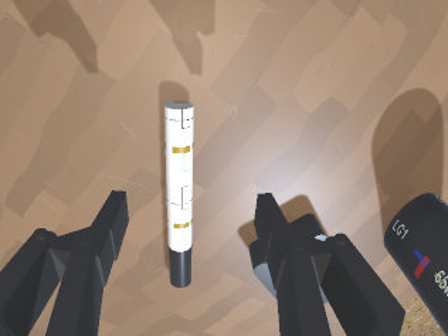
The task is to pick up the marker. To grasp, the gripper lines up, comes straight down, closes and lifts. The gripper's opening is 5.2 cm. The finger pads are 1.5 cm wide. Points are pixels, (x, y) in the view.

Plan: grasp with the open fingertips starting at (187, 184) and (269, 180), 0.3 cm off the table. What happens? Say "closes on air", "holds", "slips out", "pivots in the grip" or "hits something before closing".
hits something before closing
